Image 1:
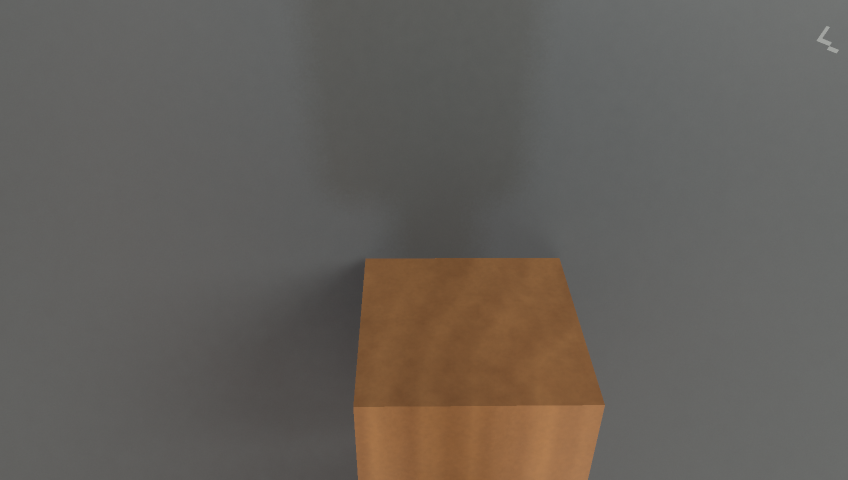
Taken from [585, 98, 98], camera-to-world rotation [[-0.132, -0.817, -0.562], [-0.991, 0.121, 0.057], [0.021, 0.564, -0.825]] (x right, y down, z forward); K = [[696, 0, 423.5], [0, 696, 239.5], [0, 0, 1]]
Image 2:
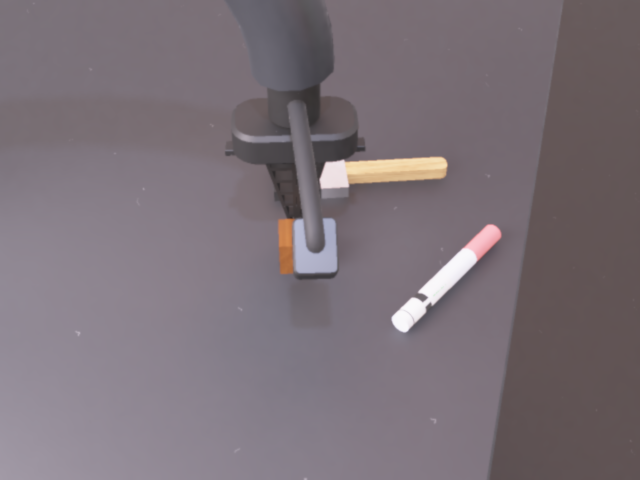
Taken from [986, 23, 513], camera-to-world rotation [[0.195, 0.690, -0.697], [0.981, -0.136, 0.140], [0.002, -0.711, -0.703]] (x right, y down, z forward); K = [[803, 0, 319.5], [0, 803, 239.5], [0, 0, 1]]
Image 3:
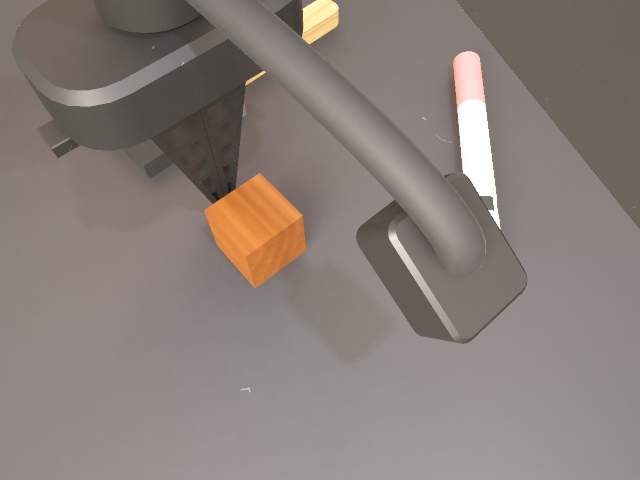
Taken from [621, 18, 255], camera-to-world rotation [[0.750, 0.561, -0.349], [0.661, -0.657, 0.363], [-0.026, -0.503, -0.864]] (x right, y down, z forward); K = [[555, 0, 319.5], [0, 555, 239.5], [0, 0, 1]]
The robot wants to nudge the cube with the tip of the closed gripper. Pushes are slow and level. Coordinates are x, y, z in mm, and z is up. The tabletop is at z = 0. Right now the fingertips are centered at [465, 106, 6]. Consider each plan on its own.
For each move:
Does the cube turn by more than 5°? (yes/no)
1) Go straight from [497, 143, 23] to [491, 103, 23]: yes
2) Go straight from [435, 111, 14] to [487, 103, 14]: no
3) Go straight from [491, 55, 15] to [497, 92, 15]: no
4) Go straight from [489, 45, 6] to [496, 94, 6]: no
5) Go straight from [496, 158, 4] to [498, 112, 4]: no
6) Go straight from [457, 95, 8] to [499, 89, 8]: yes
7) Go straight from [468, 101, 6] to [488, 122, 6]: yes
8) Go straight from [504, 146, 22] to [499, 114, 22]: no
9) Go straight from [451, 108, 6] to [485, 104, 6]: no
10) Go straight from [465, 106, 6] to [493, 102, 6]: no
